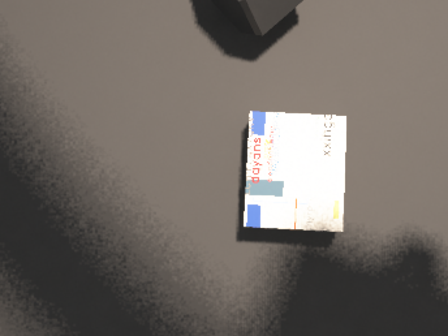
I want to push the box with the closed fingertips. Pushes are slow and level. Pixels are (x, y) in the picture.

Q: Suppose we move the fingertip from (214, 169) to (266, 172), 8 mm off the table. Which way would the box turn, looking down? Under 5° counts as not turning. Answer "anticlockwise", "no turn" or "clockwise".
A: no turn
